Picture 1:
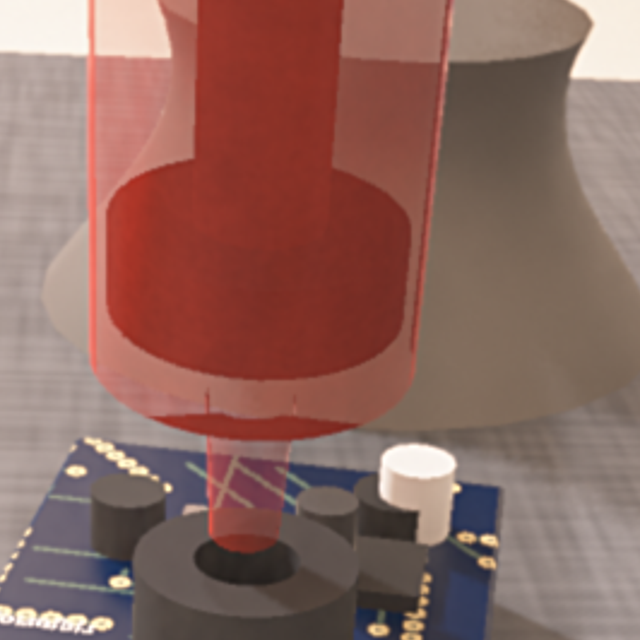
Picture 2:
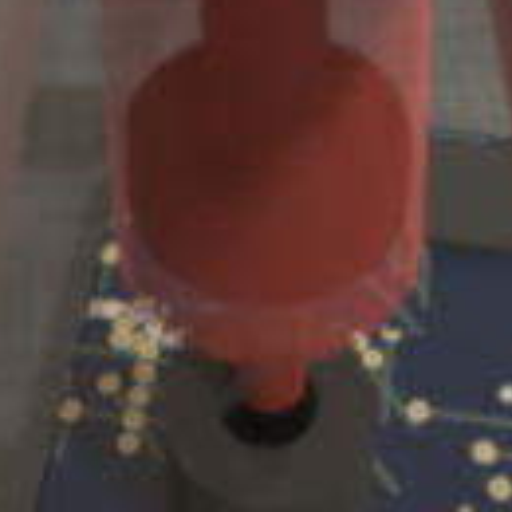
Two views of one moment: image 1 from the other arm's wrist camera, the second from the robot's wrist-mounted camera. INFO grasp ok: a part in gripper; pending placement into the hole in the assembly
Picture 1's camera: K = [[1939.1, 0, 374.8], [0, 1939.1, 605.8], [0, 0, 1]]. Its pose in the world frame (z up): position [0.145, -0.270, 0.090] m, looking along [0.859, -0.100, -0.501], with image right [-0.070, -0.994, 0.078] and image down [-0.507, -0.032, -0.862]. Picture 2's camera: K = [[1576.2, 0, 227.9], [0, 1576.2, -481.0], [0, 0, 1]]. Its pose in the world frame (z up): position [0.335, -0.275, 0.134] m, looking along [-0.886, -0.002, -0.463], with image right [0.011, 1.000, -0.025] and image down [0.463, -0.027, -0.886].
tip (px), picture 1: [244, 532]
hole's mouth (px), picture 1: [247, 559]
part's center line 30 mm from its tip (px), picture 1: [265, 120]
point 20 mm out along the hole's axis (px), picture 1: [261, 288]
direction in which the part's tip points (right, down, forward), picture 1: [-0.08, 0.80, 0.60]
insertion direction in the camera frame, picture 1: [-0.08, 0.86, 0.50]
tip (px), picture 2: [271, 381]
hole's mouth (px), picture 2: [267, 398]
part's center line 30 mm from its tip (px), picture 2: [265, 43]
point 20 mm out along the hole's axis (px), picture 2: [263, 211]
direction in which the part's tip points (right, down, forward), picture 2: [0.02, 0.93, 0.36]
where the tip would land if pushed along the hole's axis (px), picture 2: [271, 399]
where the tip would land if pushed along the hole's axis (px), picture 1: [242, 558]

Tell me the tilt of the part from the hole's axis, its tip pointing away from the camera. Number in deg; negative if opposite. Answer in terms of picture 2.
-6.5

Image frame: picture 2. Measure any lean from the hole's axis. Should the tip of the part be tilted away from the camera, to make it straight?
Yes

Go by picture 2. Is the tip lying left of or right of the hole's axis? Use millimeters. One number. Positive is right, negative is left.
0

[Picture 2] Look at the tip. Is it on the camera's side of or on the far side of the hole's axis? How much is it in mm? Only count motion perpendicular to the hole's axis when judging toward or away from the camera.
0 mm

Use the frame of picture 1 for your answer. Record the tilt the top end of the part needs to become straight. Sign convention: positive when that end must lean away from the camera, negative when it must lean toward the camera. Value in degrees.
6.5°

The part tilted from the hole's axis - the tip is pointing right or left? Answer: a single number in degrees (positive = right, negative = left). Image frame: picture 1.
0.0
